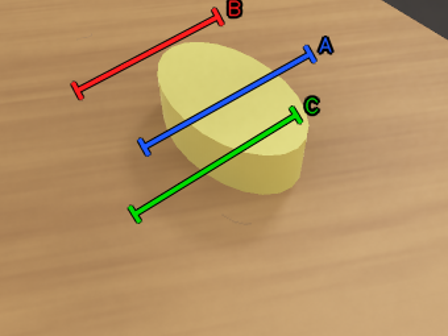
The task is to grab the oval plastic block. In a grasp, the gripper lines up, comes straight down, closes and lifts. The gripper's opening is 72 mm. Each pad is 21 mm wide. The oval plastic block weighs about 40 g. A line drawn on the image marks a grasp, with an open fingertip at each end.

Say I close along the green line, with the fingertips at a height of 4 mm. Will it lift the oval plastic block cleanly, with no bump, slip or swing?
Yes.
